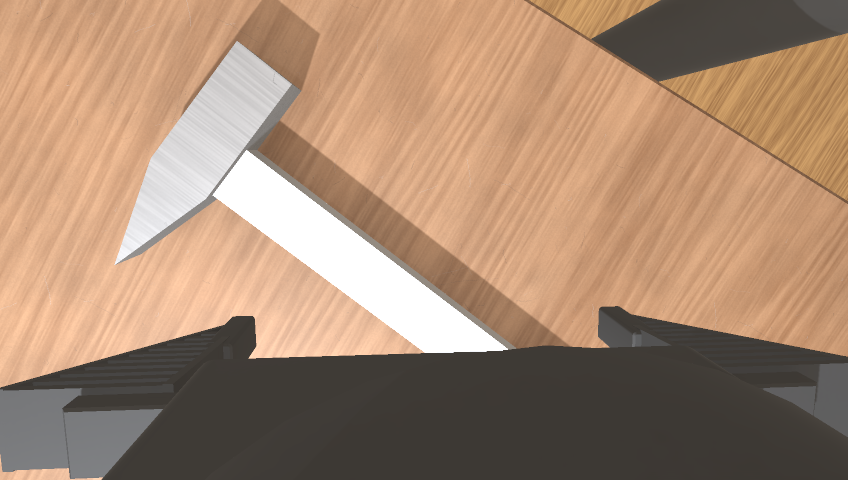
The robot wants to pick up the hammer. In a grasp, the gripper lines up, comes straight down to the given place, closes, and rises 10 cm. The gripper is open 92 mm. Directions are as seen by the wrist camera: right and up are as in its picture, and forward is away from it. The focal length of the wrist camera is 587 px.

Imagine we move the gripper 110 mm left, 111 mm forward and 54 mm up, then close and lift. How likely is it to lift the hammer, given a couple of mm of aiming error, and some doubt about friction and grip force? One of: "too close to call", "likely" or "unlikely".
too close to call

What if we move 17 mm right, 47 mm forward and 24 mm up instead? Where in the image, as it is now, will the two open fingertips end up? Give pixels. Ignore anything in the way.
(344, 241) and (606, 236)

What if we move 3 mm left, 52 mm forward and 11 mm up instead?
(290, 278) and (547, 272)

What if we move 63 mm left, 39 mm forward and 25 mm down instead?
(97, 389) and (376, 380)

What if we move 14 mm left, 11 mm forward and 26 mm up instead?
(218, 232) and (540, 226)

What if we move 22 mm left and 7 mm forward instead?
(184, 327) and (514, 318)

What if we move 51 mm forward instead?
(295, 309) and (554, 302)

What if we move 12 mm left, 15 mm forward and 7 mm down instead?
(229, 346) and (542, 337)

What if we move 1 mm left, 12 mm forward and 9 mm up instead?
(265, 292) and (584, 284)
